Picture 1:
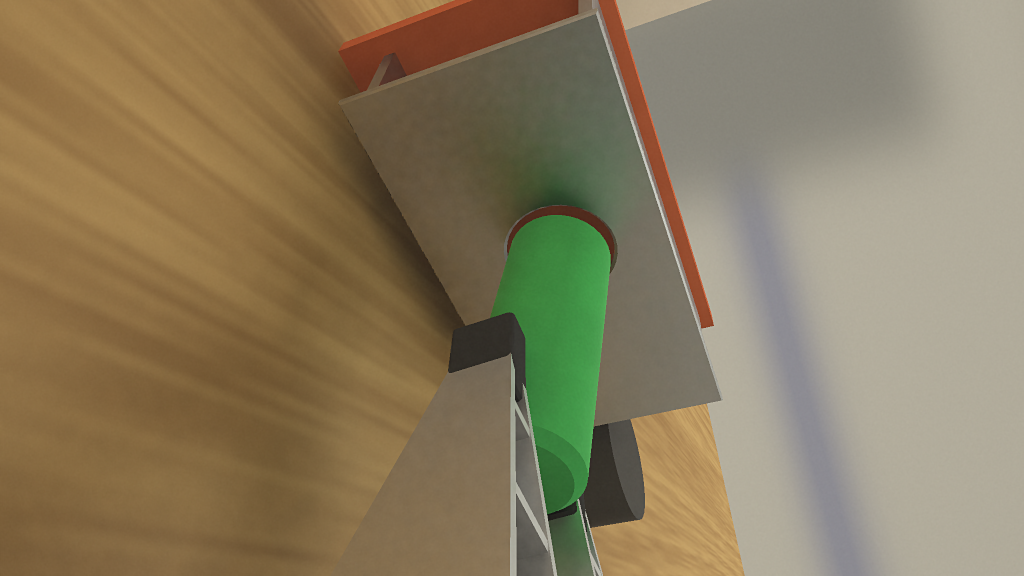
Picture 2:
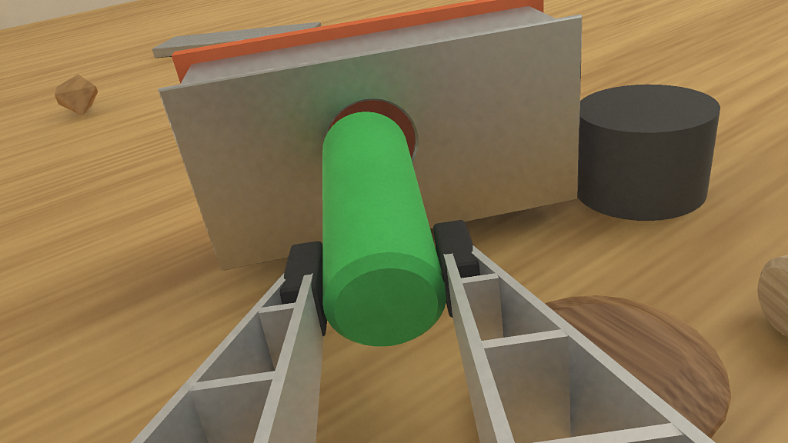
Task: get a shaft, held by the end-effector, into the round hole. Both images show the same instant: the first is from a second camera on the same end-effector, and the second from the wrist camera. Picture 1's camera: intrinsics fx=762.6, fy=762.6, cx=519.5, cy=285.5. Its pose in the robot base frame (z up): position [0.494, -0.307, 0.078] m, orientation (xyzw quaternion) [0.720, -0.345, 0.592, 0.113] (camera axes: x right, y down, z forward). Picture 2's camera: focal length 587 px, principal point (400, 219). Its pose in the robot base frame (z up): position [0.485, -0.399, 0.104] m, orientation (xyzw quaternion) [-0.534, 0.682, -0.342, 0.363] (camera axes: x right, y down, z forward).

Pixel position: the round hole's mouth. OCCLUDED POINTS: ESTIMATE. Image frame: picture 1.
(560, 252)
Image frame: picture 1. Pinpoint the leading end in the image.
(560, 253)
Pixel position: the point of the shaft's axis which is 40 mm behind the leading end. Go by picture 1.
(537, 372)
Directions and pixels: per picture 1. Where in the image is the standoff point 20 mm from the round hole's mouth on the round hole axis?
(558, 307)
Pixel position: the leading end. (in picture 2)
(364, 148)
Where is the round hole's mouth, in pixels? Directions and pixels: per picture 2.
(371, 145)
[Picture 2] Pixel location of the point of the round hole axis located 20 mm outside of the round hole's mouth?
(381, 174)
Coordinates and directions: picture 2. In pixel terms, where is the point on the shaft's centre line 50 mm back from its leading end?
(379, 257)
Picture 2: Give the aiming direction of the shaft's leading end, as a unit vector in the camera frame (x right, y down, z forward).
[-0.11, -0.55, 0.83]
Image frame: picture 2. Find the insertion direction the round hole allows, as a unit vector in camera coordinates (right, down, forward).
[-0.17, -0.48, 0.86]
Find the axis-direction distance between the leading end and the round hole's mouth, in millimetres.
4 mm
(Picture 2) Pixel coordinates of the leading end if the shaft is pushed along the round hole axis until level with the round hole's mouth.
(363, 143)
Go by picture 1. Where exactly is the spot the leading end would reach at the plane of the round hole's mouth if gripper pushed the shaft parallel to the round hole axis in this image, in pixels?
(561, 244)
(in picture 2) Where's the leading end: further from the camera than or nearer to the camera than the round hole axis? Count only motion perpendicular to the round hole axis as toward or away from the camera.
Nearer
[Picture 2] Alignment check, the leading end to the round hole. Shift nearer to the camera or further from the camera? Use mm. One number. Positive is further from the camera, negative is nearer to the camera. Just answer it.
1
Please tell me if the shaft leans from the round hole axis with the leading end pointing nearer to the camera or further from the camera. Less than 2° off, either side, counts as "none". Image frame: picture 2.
Nearer
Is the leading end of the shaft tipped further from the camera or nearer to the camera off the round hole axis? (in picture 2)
Nearer
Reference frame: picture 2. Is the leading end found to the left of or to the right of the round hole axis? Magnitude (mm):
Left, 2 mm
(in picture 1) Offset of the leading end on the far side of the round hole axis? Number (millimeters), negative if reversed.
-2
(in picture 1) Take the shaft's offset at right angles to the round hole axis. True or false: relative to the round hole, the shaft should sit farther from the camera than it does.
True
